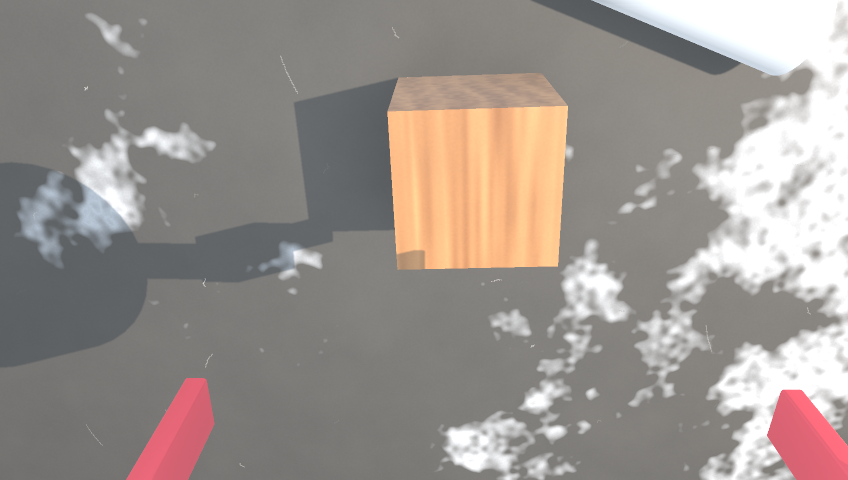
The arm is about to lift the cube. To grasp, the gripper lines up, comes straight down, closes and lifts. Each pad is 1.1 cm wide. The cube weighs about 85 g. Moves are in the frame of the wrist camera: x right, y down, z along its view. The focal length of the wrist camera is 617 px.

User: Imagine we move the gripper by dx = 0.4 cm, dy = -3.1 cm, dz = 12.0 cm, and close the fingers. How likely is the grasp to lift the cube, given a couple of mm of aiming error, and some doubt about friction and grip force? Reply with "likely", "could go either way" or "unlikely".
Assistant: could go either way

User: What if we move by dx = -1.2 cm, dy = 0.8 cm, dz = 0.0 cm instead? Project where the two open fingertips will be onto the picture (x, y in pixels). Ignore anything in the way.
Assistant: (146, 442) and (705, 454)

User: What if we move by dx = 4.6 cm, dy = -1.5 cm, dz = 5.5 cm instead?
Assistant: (449, 291) and (826, 297)

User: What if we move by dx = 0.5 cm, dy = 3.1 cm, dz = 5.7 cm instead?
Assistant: (301, 457) and (671, 465)

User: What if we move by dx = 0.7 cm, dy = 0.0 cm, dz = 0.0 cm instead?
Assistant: (248, 400) and (810, 411)
